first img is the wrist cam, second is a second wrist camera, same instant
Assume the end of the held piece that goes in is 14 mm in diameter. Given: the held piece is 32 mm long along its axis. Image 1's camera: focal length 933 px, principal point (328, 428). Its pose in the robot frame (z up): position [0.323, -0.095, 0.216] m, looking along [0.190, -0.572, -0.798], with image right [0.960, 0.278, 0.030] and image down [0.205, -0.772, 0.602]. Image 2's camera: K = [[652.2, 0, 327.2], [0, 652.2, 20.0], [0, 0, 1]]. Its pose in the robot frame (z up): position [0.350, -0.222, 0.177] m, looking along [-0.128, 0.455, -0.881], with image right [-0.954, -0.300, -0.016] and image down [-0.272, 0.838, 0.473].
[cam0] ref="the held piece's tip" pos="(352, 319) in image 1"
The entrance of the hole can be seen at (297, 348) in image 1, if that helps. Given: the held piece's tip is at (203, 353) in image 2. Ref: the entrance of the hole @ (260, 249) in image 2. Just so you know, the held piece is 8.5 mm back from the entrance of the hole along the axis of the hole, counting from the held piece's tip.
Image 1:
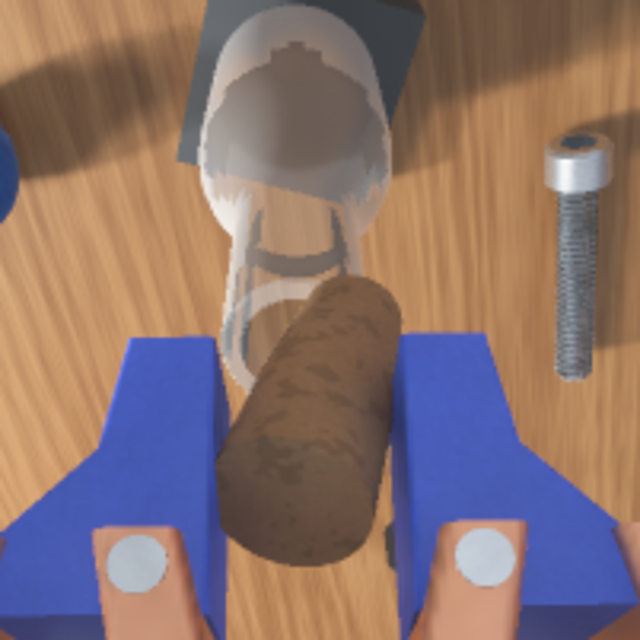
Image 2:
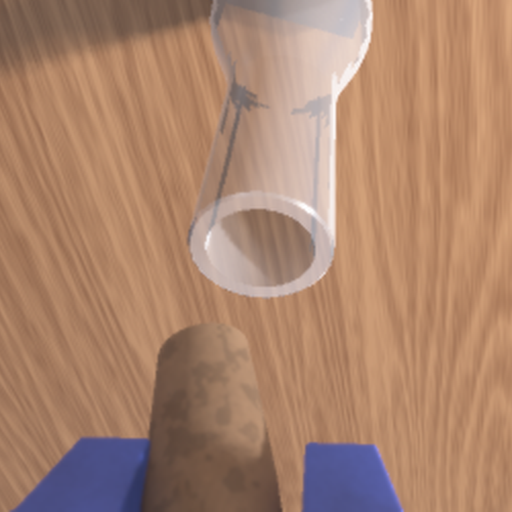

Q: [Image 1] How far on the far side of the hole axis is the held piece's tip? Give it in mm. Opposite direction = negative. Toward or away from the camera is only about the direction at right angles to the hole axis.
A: -8.9
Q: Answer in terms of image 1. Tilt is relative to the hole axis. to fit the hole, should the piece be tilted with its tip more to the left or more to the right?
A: left
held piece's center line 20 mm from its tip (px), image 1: (317, 423)
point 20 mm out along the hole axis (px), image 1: (297, 446)
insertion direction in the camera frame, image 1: [-0.03, -0.60, 0.80]
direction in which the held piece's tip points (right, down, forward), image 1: [0.19, -0.59, 0.78]
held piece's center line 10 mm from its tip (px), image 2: (207, 434)
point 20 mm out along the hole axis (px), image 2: (239, 401)
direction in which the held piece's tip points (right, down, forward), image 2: [-0.21, -0.46, 0.86]
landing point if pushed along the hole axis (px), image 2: (215, 295)
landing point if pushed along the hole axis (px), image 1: (349, 283)
